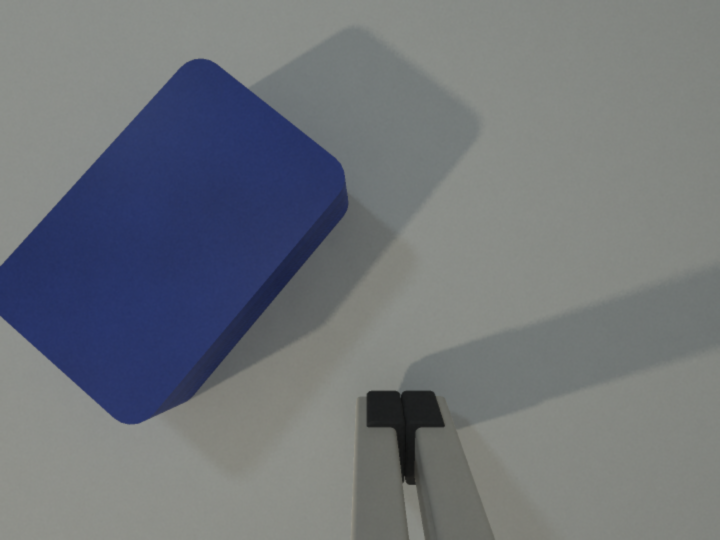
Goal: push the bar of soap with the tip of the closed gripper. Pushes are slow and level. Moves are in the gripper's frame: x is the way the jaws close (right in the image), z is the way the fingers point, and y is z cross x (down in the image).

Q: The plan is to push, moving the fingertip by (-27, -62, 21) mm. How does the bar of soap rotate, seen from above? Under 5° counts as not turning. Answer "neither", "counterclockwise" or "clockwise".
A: counterclockwise

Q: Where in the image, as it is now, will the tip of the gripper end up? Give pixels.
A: (308, 198)

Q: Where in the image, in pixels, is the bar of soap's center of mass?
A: (186, 241)

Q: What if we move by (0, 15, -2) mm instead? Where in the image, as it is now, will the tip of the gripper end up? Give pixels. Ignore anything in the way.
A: (400, 469)

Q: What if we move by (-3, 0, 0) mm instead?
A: (388, 418)

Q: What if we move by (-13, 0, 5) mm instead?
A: (355, 409)
